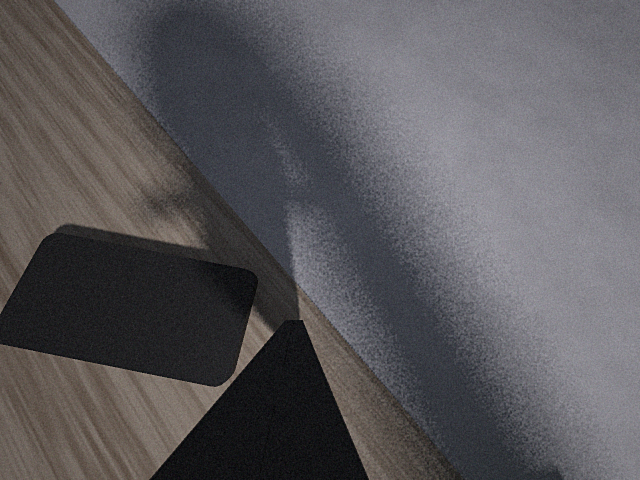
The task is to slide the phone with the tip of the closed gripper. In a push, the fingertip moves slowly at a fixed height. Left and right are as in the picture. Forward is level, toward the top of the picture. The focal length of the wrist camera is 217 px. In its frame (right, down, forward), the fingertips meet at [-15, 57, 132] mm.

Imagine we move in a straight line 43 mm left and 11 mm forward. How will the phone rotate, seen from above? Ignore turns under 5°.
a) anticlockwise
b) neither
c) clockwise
b
